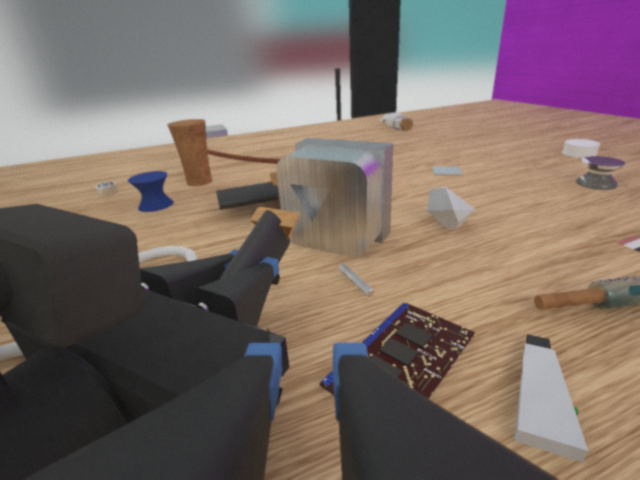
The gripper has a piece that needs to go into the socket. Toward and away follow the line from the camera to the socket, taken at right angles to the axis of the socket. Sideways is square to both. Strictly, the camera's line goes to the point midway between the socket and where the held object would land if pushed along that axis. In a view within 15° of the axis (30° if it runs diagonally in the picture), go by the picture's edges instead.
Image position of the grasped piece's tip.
(283, 219)
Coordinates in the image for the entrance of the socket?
(310, 198)
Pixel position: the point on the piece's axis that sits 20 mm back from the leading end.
(267, 244)
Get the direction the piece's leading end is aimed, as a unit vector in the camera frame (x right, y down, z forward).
[0.39, -0.74, 0.55]
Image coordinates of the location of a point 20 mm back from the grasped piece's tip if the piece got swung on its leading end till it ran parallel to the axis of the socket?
(264, 233)
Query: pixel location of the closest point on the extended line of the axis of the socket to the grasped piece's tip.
(283, 218)
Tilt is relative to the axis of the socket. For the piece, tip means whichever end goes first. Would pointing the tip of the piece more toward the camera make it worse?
Yes
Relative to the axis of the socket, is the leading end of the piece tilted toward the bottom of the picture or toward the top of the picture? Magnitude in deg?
18° up
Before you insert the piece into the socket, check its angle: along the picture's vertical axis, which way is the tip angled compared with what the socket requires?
Up
